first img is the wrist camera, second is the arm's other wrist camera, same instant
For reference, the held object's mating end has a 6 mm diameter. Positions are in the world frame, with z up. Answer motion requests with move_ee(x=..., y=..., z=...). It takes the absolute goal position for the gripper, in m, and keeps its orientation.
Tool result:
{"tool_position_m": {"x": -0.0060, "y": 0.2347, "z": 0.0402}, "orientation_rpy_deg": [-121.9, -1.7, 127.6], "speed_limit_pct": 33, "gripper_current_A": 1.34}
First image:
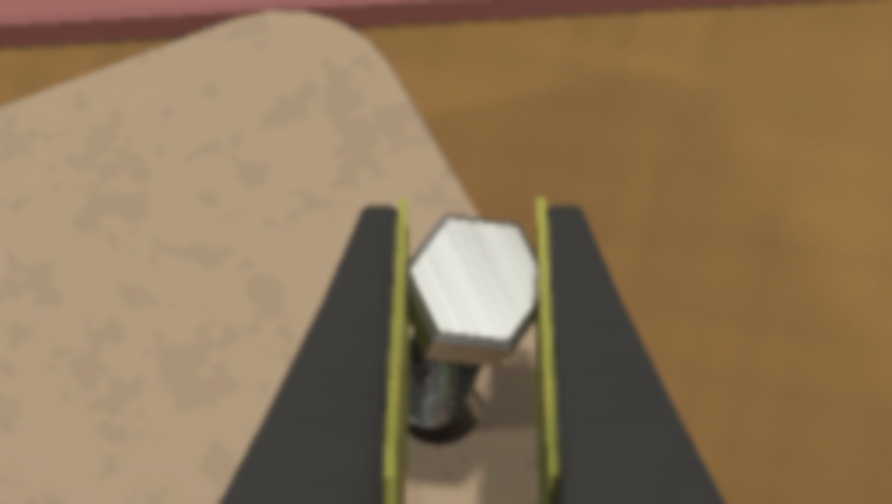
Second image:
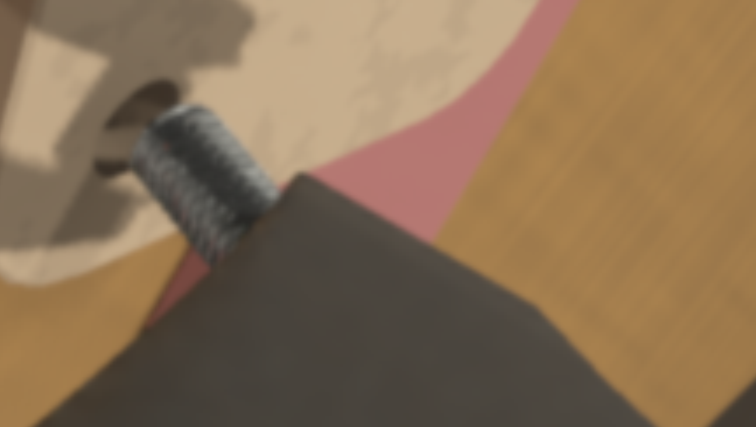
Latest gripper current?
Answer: 1.34 A
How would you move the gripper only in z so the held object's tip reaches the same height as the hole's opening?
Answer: move_ee(x=-0.0060, y=0.2347, z=0.0378)
